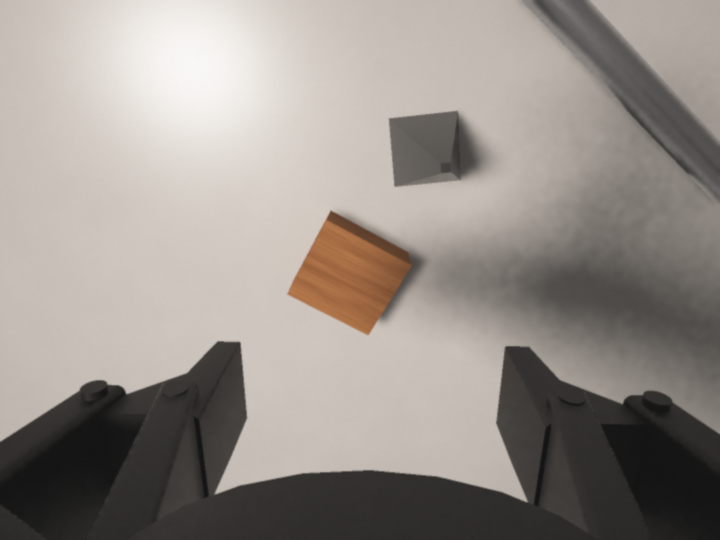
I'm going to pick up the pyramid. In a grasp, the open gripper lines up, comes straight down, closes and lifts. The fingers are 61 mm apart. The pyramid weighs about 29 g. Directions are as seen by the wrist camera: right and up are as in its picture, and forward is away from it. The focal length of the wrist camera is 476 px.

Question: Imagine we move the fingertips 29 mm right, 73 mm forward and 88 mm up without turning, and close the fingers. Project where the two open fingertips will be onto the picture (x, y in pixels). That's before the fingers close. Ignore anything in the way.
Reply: (363, 114) and (519, 115)

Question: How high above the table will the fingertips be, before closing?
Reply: 51 mm

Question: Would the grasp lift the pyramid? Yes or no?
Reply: No
